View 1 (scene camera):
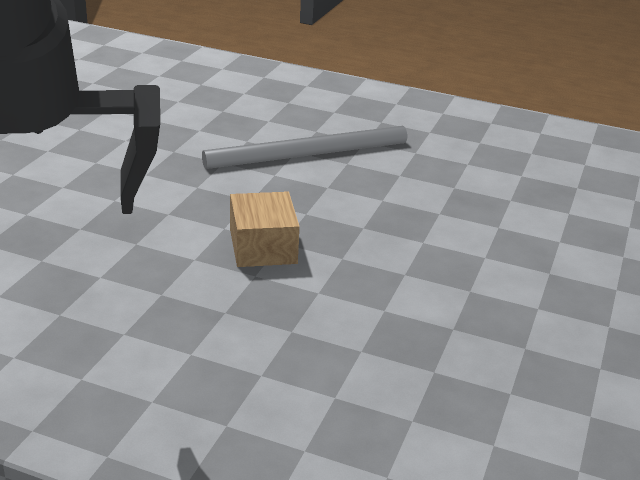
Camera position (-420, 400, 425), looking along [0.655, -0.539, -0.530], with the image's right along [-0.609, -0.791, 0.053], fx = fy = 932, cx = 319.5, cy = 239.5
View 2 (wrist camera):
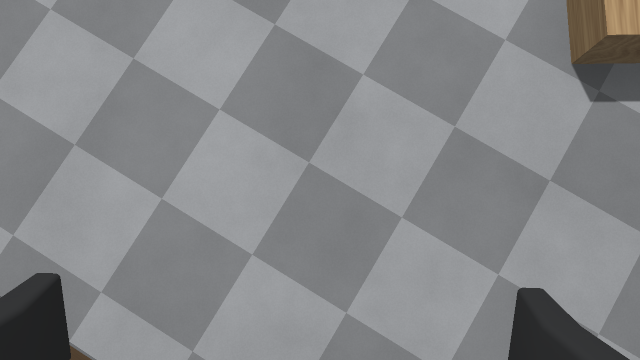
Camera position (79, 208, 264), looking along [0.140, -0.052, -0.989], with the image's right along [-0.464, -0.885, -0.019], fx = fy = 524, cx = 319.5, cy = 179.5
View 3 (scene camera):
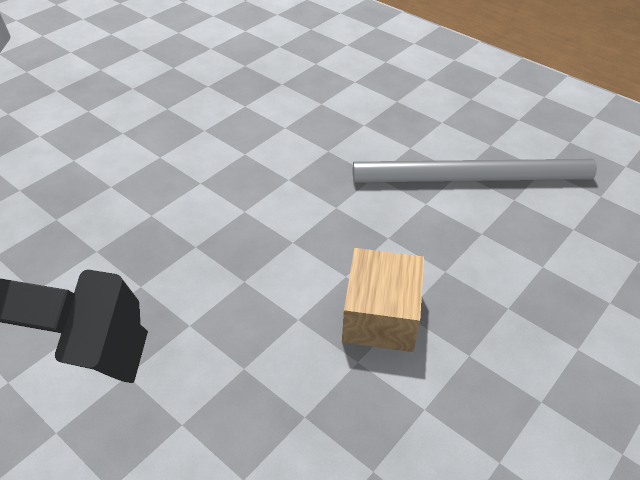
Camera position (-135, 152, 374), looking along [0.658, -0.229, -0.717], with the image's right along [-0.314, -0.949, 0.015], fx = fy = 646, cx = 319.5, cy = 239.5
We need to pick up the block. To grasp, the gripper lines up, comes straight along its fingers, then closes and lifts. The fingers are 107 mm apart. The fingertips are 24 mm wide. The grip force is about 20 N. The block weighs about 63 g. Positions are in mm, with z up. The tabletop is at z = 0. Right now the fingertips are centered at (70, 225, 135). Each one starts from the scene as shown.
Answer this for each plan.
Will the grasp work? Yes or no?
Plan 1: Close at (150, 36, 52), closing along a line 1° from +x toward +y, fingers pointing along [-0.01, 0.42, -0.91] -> No
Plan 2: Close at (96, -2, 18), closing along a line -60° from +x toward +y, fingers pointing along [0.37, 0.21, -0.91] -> No
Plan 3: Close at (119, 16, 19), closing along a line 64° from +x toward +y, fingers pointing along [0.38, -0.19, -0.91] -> Yes
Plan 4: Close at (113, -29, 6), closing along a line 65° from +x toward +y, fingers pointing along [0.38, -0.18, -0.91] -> No
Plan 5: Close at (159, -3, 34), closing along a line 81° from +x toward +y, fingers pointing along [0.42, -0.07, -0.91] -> No
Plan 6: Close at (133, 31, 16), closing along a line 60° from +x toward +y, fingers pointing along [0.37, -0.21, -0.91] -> Yes
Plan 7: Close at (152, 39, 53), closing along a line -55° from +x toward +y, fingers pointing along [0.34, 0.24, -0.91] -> No
